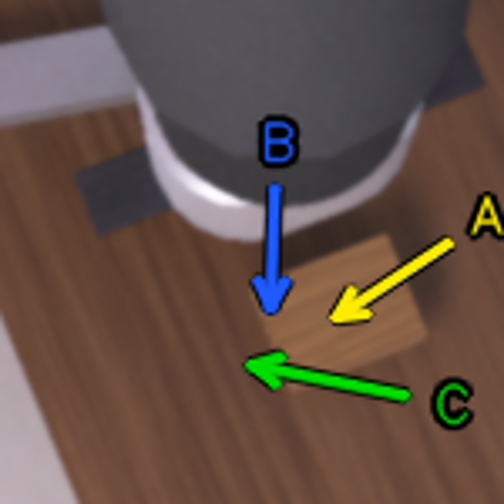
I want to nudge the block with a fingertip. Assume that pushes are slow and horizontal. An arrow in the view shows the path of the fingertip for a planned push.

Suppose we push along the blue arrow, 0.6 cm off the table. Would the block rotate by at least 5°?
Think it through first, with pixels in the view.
The push goes from [274, 188] to [270, 307].
In the view, it goes mostly down.
The center of mass is at [338, 314].
The push's line passes left of the center of mass.
Pushing down, left of the center of mass, turns it counterclockwise.
Answer: Yes.
